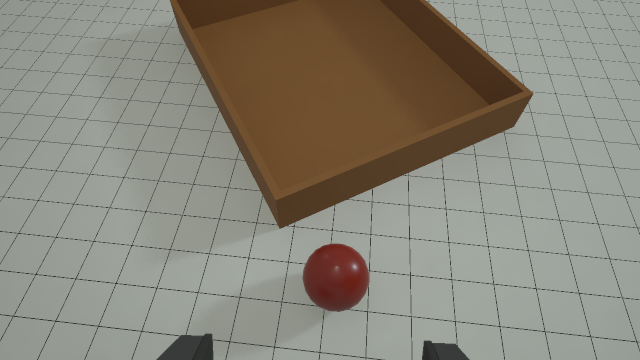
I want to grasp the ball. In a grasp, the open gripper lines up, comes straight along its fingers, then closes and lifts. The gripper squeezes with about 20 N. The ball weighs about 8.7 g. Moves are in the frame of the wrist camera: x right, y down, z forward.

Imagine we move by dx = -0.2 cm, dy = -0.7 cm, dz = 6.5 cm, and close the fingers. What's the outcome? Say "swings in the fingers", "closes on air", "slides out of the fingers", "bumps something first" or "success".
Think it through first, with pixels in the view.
Open fingertips: (246, 274) and (380, 278)
Their height above the table: 1.6 cm
Way in: clear.
The fingers overlap it by 1.4 cm from their tips.
Width at the pads: 2.9 cm
Once gripped, the pads press on it about 5° from head-on.
Weight: about 8.7 g
Center of mass: (335, 276)
The pads can hold that.
Answer: success

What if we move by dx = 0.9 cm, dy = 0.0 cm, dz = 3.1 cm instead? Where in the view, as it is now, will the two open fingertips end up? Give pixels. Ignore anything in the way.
(261, 314) and (425, 319)

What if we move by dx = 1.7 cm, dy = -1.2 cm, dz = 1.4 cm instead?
(277, 294) and (463, 299)

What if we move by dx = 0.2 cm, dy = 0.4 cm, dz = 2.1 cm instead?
(234, 334) and (411, 340)
